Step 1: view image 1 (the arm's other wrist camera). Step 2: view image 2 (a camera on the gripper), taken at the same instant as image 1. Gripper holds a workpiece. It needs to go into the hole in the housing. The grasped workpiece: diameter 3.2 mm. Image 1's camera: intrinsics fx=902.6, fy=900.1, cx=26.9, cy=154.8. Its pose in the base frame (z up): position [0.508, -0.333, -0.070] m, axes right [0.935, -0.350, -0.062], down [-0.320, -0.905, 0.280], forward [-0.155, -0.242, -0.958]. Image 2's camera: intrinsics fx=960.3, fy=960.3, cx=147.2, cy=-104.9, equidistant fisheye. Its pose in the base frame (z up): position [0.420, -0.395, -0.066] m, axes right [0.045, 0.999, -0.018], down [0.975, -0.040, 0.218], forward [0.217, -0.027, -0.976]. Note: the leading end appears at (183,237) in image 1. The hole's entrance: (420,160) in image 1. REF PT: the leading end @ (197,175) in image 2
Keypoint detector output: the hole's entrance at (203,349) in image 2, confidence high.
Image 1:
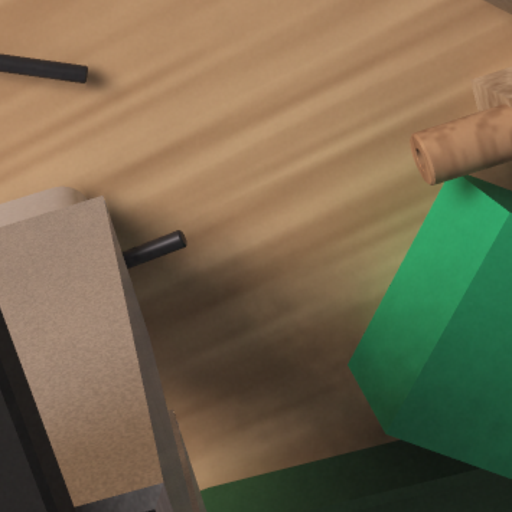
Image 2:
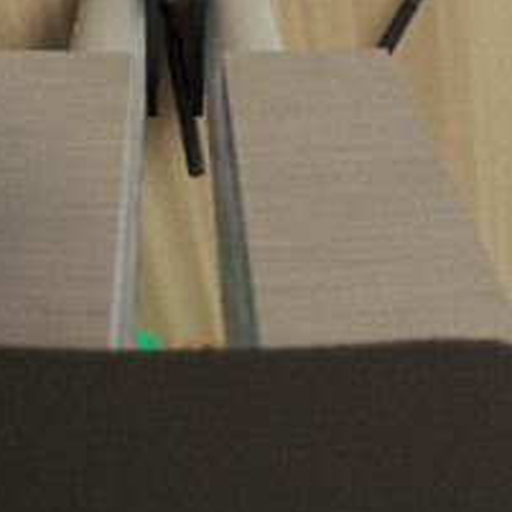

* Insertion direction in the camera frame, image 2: [0.04, 0.98, 0.22]
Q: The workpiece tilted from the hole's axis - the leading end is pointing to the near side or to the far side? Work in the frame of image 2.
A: Near side
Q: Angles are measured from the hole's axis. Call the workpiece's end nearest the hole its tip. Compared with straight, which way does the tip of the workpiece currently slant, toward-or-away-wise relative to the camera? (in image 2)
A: Toward the camera
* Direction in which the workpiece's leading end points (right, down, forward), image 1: [0.85, -0.38, -0.36]
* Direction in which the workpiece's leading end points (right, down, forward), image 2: [0.18, 0.98, 0.03]
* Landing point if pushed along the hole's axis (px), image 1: (421,162)
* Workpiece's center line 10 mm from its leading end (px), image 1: (131,257)
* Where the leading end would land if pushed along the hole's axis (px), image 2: (201,350)
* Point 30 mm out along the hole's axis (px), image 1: (243,216)
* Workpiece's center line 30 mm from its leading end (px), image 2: (167,11)
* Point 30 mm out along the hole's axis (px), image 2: (200,224)
